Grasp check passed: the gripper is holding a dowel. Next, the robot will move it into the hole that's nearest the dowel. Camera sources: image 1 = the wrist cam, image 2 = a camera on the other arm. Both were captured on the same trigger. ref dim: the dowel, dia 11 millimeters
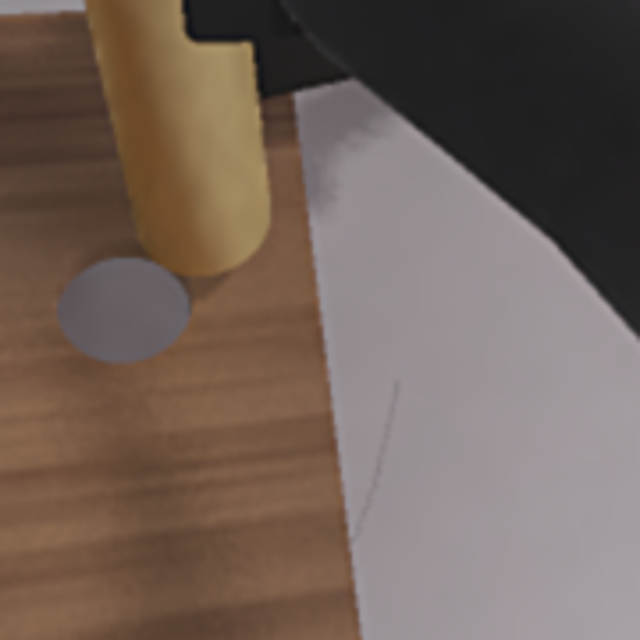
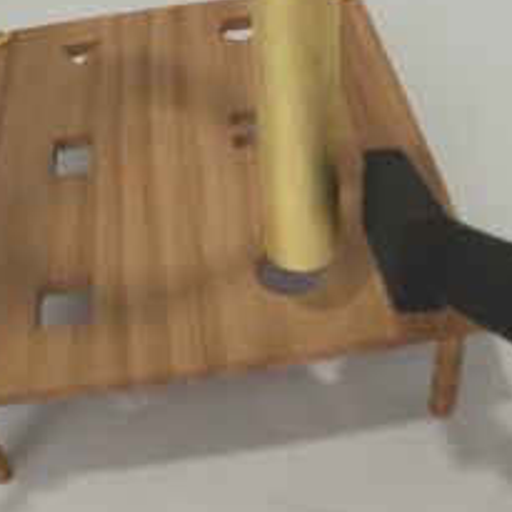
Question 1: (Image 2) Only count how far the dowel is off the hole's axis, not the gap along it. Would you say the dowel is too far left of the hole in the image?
No
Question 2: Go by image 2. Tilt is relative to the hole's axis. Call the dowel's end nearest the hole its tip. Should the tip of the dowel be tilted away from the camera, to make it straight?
Yes
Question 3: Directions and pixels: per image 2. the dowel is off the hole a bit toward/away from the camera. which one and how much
toward, 5.8 mm
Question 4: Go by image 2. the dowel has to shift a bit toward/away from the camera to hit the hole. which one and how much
away, 5.8 mm
